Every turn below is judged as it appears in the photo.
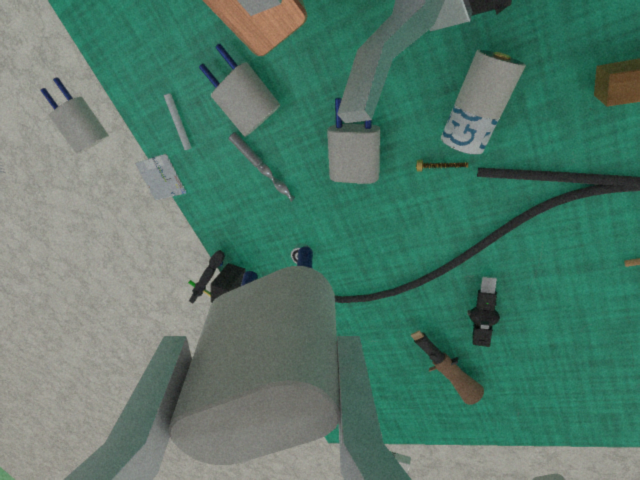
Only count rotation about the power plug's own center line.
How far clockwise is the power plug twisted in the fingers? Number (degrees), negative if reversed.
-28
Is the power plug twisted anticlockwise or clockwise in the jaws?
anticlockwise
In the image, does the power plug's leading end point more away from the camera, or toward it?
away
